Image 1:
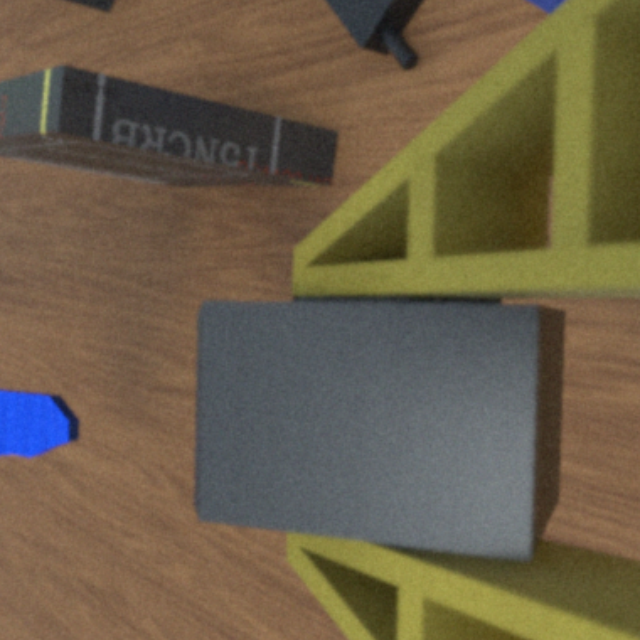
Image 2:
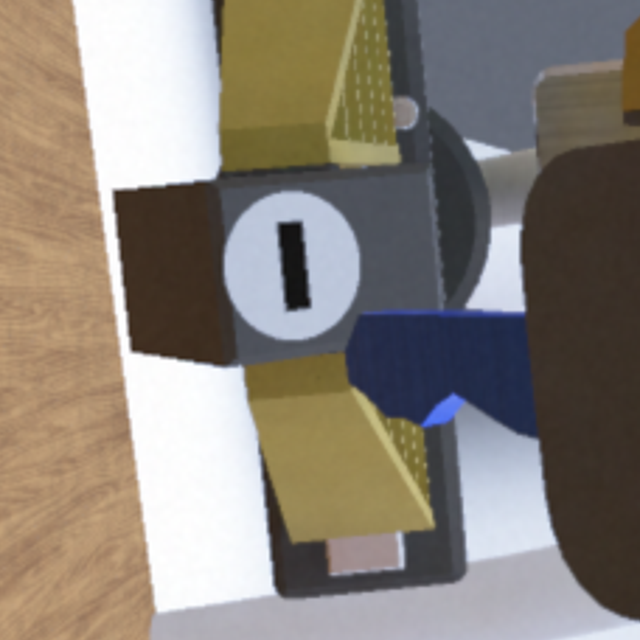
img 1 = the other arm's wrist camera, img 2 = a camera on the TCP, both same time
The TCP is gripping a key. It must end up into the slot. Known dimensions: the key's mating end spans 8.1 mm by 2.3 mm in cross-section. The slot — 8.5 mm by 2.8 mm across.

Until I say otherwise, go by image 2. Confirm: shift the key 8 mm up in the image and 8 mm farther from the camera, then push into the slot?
Yes. It's already straight, so go ahead.
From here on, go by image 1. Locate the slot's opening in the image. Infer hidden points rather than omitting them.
[268, 396]
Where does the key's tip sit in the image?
[73, 430]
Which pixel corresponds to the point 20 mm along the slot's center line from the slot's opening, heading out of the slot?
[94, 386]
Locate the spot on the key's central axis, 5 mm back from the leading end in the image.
[39, 426]
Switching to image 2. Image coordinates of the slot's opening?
[293, 266]
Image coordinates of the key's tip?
[359, 364]
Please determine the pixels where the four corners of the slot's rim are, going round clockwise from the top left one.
[275, 222], [302, 219], [311, 308], [284, 312]
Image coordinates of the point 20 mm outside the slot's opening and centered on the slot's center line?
[398, 268]
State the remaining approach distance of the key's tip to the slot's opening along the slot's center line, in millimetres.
29 mm
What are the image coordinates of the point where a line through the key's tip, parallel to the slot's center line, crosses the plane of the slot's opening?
[210, 344]
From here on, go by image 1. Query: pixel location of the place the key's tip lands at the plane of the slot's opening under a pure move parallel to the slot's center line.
[300, 449]
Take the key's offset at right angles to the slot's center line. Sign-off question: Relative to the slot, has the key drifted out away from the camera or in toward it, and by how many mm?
Out away from the camera, 10 mm
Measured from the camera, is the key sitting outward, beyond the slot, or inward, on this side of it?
Outward
